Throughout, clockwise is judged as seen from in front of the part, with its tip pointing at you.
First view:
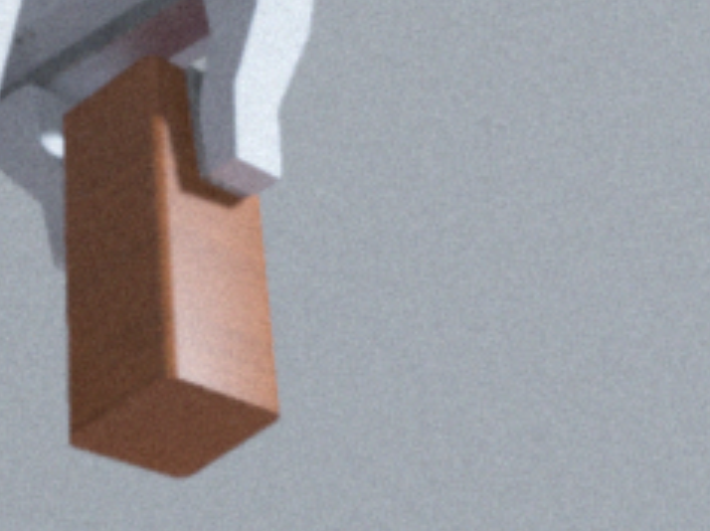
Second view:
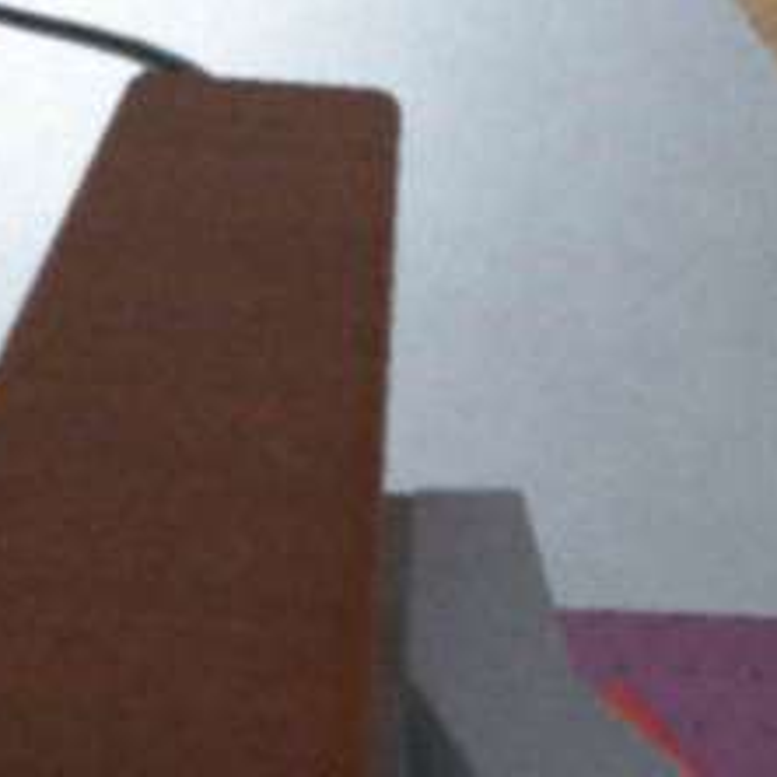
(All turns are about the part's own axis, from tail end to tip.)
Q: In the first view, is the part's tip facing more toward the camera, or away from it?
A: Toward
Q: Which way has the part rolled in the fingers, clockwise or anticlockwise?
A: Anticlockwise
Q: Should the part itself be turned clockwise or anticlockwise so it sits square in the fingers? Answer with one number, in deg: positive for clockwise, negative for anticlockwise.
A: 5
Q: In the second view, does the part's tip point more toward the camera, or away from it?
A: Away
